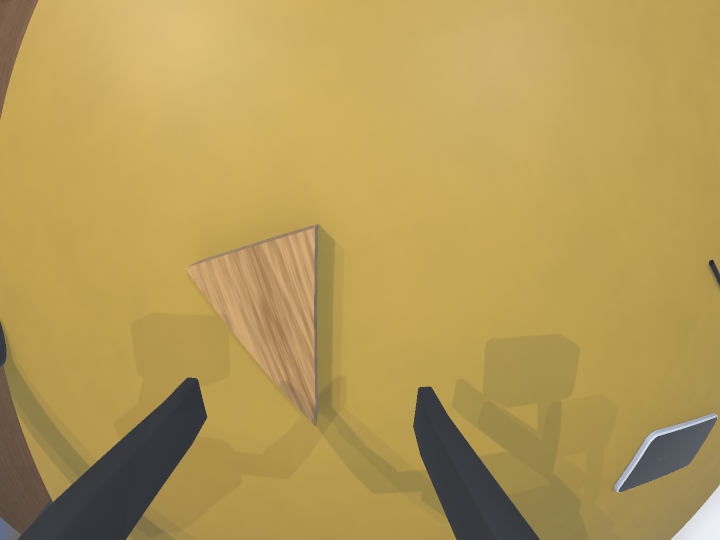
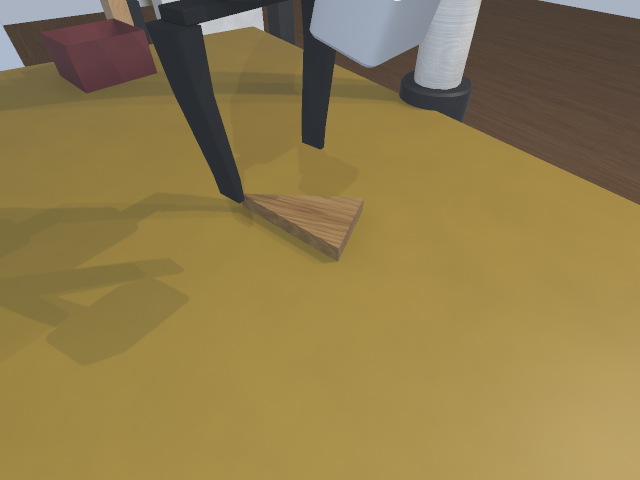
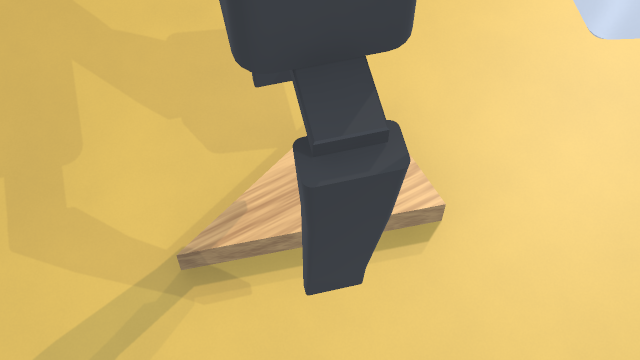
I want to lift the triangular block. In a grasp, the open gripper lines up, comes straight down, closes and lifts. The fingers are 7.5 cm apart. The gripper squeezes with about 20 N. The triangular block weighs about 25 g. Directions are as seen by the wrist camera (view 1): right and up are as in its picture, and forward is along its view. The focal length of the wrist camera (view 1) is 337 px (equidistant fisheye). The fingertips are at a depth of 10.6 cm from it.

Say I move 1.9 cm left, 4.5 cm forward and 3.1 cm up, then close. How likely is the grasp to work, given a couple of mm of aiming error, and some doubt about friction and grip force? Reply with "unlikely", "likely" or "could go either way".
likely

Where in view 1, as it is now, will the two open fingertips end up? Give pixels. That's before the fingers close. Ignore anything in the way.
[204, 301] and [359, 305]

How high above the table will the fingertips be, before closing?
0.6 cm

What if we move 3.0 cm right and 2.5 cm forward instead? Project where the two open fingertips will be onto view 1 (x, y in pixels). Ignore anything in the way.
[296, 383] and [475, 381]

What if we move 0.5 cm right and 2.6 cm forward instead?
[238, 378] and [416, 383]

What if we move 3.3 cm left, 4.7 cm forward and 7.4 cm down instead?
[204, 480] and [334, 493]

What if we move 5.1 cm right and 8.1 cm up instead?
[345, 161] and [550, 177]
